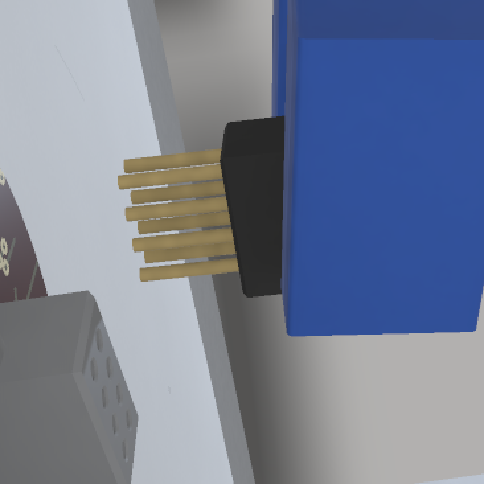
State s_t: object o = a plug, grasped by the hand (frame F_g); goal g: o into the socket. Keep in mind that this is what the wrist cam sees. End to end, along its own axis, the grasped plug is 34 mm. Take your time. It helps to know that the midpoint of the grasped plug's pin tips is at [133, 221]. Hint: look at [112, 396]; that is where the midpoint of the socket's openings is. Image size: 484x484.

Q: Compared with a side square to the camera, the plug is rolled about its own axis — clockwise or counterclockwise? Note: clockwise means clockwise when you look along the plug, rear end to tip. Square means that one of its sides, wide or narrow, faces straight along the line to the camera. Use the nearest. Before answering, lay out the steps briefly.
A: Across its tip, its midline runs from [121, 169] to [144, 270]
Square to the camera, that would run from [126, 163] to [139, 279]
So it's rolled about 28° counterclockwise
Answer: Counterclockwise
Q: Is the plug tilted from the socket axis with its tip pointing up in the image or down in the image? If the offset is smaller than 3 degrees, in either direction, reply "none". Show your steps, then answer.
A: Tip at [133, 221]
10 mm back along its center line: [270, 206]
If it were straight, that would be at [269, 200]
The difference has a component of 5.3 px down in the image
At about 13.86 px/mm, that's 5.3 / 13.86 = 0.4 mm
Its rear end leans asin(0.4 / 10) = 2° that way, so its tip points up in the image
Answer: none
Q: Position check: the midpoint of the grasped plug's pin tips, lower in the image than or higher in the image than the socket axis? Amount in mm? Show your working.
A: Tip at [133, 221], socket at [112, 396]
Gap along the axis ≈ 1.4 mm
Pushed straight in, it lands at [114, 224]
Its miss has a component of 169.6 px up in the image
Scale that way ≈ 14.68 px/mm
Offset = 169.6 / 14.68 = 11.6 mm
Answer: 11.6 mm higher
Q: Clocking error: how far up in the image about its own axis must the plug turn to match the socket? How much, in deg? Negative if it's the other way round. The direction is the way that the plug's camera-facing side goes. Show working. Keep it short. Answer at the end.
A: Across its tip, its midline runs from [121, 169] to [144, 270]
Matched to the socket, that would run from [119, 174] to [145, 265]
So it's rolled about 8° up in the image
Answer: -8
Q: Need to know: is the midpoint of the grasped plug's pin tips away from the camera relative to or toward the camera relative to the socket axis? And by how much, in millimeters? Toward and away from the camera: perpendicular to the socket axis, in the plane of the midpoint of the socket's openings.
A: 6.2 mm away
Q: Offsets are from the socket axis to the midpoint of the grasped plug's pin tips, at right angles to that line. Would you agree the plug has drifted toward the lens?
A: No
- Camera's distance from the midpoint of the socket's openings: 6.3 cm
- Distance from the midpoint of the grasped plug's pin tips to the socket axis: 13.1 mm
